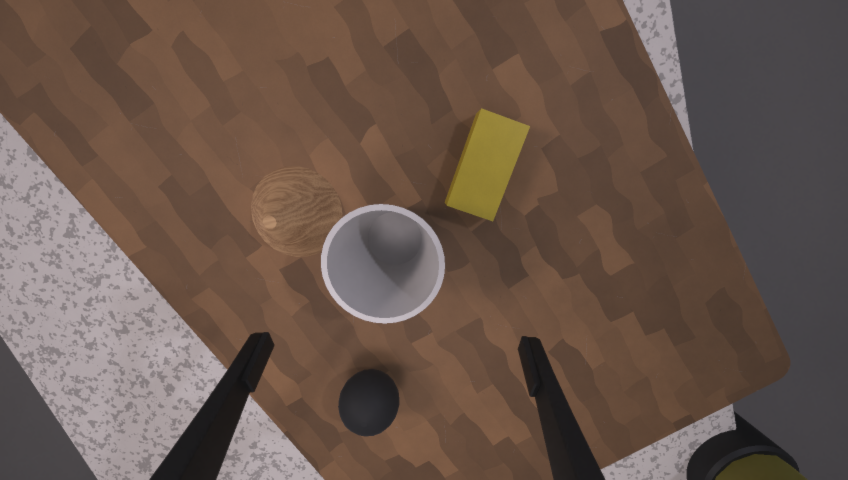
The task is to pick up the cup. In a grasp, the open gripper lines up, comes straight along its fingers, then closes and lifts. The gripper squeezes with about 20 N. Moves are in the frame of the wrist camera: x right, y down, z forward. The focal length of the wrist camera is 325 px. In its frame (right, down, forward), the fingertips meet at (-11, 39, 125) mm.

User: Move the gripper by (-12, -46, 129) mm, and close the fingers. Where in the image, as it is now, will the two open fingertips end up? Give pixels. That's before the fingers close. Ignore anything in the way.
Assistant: (333, 229) and (455, 231)

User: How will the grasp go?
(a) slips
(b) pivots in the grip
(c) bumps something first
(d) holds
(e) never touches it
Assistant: d

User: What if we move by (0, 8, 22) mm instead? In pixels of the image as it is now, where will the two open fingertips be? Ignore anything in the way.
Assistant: (295, 341) and (504, 345)

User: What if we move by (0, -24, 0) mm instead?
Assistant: (272, 276) and (519, 280)
